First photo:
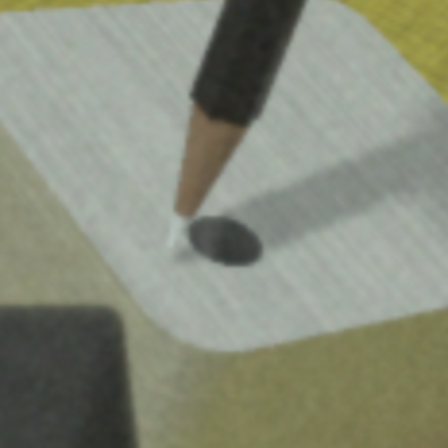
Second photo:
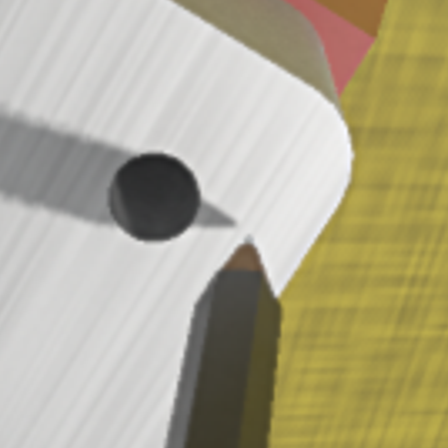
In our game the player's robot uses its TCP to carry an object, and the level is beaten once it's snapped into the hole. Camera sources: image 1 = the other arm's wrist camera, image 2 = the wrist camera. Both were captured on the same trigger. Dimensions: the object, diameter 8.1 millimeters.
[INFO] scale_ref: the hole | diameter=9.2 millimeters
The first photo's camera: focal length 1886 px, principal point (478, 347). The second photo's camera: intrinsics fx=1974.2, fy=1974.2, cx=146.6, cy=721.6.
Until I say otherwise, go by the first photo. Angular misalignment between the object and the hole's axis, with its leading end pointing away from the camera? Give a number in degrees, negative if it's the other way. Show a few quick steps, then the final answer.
Leading end at (171, 245)
20 mm back along its center line: (229, 95)
If it were straight, that would be at (220, 101)
The difference has a component of 9.2 px away from the camera
At about 5.05 px/mm, that's 9.2 / 5.05 = 1.8 mm
Its tail end leans asin(1.8 / 20) = 5° that way, so its leading end points toward the camera
=> -5
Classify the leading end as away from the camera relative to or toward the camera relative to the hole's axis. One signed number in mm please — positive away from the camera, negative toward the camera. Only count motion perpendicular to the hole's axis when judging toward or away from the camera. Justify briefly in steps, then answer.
The first photo: leading end at (171, 245), hole at (225, 241)
The second photo: leading end at (249, 238), hole at (154, 198)
Let g be the gap along the axis, d the offset away from the first photo's camera, and s the offset to the right in the first photo
s ≈ -5.6 mm
In the first photo it looks -2.5 mm out along the axis: 0.81 g + 0.59 d + 0.01 s = -2.5
In the second photo it looks 9.3 mm across the axis (right is positive): -0.96 d - 0.26 s = 9.3
Solving: g = 2.9 mm, d = -8.2 mm
=> -8.2
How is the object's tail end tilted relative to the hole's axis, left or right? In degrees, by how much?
Right, 2°
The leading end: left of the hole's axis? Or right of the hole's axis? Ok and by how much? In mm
Left, 5.6 mm
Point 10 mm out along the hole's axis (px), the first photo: (249, 173)
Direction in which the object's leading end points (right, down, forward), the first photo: [-0.39, 0.77, 0.51]
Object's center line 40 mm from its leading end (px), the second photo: (223, 401)
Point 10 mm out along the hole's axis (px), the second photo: (154, 232)
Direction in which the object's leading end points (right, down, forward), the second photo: [0.10, -0.54, 0.84]
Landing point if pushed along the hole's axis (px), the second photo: (248, 228)
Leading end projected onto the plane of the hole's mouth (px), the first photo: (164, 264)
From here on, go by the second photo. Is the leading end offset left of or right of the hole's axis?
Right
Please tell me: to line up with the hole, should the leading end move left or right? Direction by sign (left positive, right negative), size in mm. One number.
9.1
